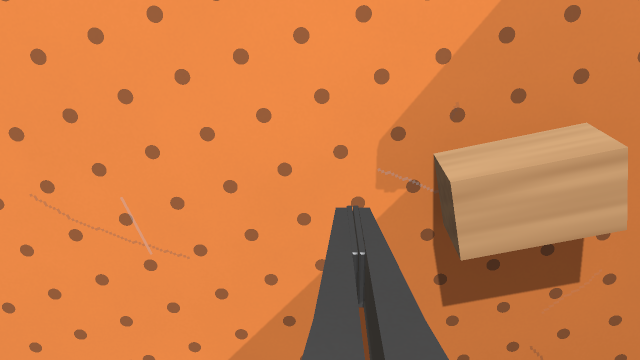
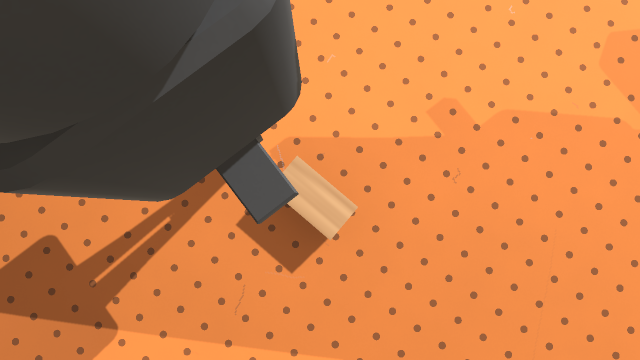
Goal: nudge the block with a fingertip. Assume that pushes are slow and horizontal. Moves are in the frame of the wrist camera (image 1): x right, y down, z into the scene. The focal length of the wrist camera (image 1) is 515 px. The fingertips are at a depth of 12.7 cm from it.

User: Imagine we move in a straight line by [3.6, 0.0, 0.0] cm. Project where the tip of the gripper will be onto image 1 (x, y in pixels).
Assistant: [499, 231]

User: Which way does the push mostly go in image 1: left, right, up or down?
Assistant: right

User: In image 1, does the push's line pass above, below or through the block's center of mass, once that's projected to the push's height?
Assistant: Below it

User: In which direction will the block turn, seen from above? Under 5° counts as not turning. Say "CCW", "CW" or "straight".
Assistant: CCW
